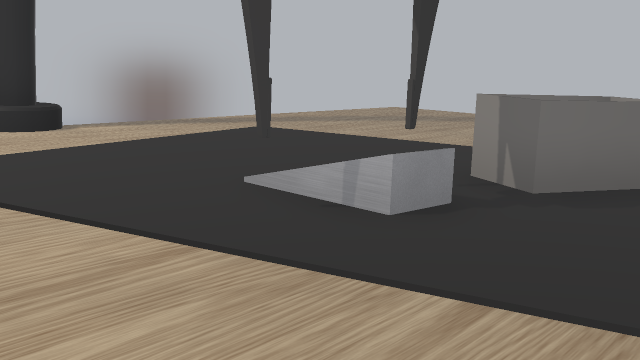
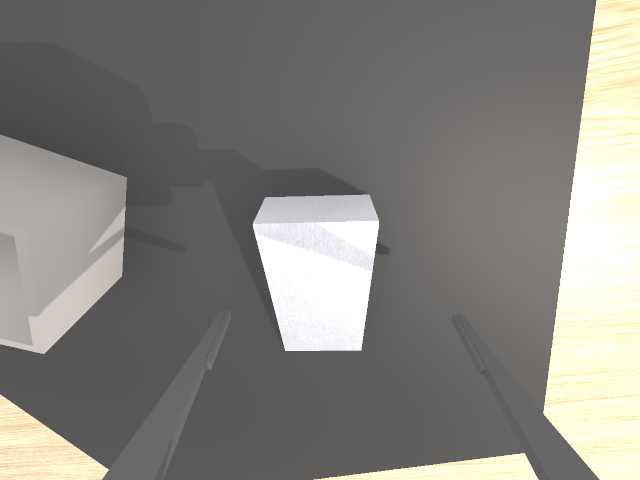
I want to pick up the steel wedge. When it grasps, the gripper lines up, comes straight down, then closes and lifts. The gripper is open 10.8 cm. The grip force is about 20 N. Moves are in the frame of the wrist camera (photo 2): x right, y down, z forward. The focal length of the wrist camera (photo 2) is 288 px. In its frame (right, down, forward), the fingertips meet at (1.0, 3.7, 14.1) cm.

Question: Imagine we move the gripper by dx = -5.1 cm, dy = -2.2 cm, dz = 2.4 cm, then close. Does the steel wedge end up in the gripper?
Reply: No.

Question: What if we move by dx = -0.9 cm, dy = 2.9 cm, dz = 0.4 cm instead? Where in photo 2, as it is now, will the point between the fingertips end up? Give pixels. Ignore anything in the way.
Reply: (322, 369)
